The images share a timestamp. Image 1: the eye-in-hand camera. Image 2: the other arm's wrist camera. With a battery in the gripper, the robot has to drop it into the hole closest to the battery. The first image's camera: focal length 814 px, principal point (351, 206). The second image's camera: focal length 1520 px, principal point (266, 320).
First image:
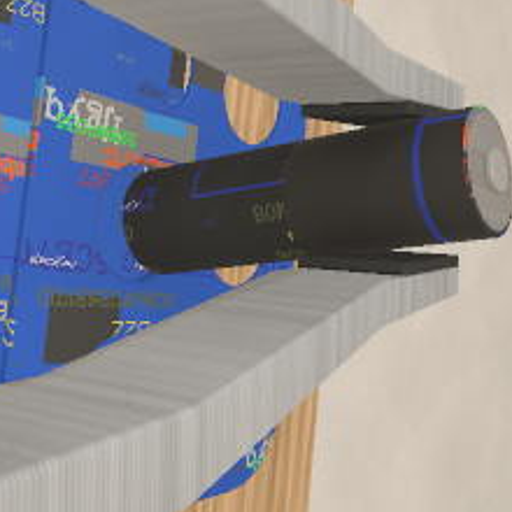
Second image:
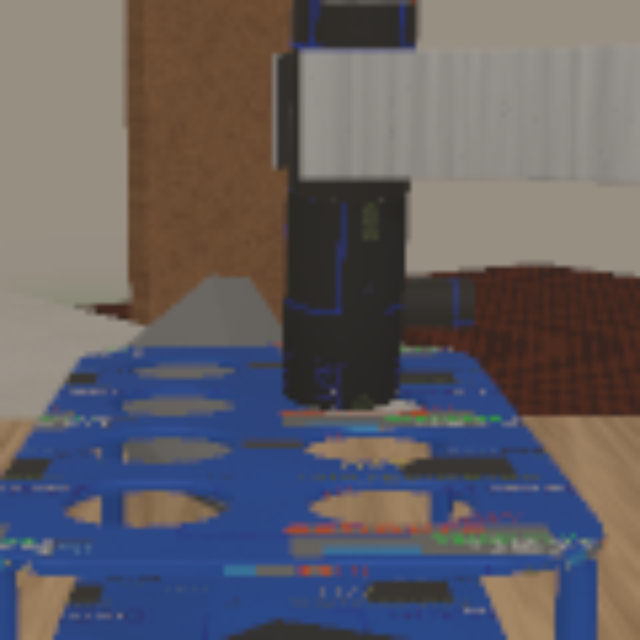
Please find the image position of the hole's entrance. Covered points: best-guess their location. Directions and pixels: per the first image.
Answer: (140, 222)

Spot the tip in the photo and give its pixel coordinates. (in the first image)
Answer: (159, 222)

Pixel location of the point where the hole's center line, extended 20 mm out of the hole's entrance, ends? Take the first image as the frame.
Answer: (220, 226)

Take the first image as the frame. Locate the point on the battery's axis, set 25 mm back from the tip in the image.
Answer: (260, 206)

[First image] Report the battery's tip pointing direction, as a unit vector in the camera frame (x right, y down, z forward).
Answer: [-0.86, 0.12, 0.50]

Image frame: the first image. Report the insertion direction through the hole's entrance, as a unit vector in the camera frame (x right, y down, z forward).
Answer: [-0.87, -0.03, 0.49]

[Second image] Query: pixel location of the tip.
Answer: (340, 391)

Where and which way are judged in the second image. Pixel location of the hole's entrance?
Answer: (360, 400)

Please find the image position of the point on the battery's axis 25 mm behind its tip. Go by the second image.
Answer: (345, 257)

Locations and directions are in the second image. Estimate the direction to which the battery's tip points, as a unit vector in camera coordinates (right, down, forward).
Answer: [-0.02, 0.95, 0.30]

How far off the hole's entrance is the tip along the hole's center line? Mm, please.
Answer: 1.6 mm

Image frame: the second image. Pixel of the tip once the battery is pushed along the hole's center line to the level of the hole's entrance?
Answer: (339, 400)

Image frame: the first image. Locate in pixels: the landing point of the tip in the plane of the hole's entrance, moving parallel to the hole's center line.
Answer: (153, 221)

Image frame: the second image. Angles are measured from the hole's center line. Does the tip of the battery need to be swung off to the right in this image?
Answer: Yes.

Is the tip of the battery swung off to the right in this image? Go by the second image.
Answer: No.

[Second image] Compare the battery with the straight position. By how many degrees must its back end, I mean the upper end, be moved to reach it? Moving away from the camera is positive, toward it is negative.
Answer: +9°

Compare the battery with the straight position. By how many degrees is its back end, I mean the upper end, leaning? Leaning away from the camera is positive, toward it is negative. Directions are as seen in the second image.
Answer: -9°
